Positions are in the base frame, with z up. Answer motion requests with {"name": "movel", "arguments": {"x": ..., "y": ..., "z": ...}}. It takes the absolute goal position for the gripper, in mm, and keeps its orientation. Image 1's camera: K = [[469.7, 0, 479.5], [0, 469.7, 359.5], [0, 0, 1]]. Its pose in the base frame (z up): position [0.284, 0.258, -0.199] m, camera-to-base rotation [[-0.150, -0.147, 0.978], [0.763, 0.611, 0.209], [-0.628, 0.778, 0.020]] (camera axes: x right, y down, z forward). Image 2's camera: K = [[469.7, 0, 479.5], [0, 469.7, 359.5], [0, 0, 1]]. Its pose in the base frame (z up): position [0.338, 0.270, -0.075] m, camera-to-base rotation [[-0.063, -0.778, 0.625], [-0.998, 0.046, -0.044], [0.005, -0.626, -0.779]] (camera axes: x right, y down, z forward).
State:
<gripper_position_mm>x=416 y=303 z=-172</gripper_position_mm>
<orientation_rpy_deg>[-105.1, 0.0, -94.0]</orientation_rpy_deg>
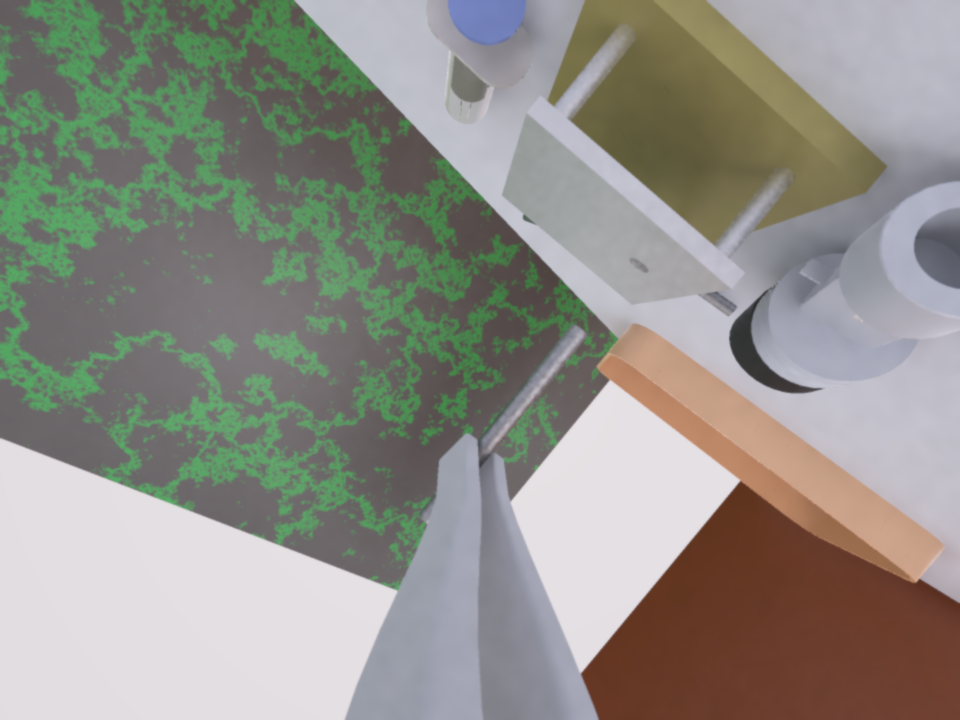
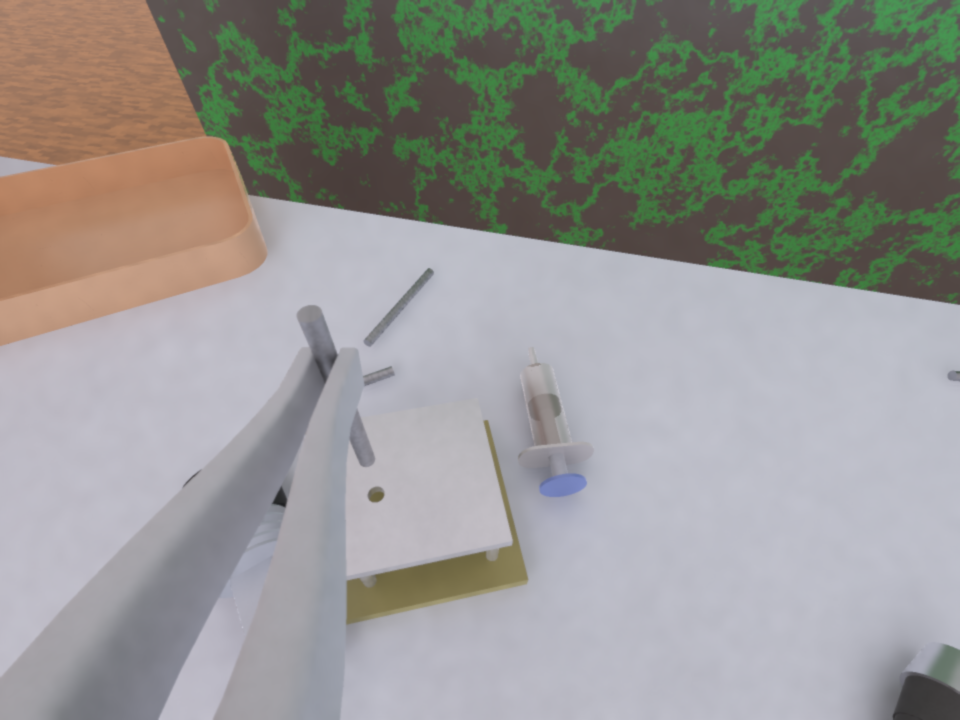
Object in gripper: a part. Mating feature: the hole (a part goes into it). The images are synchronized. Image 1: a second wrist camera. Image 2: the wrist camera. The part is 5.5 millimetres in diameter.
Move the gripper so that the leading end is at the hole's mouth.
{"name": "movel", "arguments": {"x": 414, "y": 304, "z": -196}}
